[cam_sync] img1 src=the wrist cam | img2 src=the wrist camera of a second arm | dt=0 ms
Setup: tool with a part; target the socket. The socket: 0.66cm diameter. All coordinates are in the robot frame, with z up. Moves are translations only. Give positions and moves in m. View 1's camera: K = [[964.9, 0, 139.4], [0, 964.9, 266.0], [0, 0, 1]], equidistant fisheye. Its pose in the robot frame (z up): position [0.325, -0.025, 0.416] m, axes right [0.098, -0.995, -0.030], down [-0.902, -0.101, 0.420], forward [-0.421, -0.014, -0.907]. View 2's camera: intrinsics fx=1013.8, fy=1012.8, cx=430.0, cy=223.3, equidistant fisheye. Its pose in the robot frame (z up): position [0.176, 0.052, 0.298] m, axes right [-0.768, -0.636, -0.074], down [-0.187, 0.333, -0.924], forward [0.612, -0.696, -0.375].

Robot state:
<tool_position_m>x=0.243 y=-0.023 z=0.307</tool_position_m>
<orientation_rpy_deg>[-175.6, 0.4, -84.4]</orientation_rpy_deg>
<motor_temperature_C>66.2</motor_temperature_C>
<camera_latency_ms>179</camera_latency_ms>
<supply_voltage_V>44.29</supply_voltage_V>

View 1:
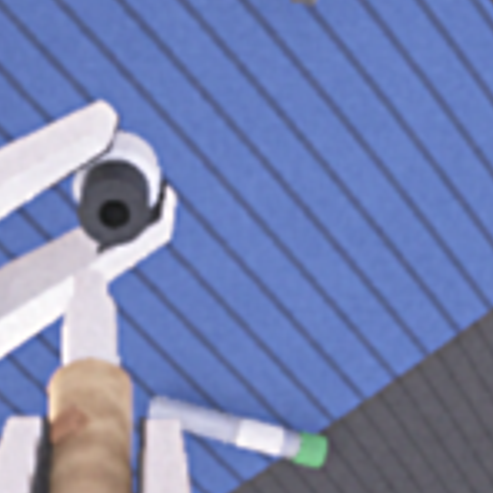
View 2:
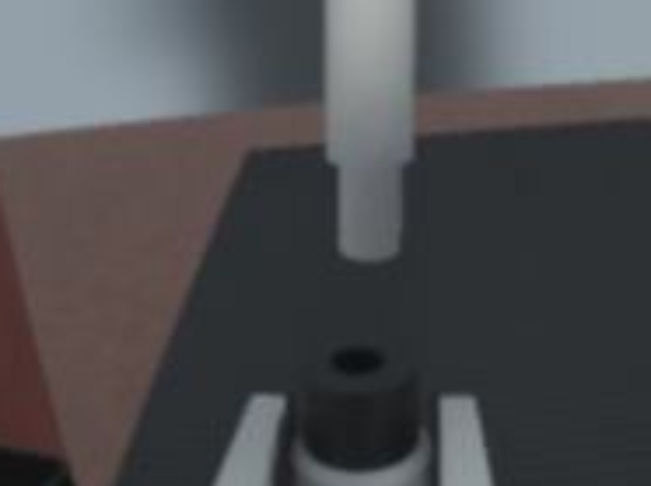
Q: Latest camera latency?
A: 179 ms
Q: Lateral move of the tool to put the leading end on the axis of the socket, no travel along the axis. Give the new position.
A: x=0.249 y=-0.027 z=0.307
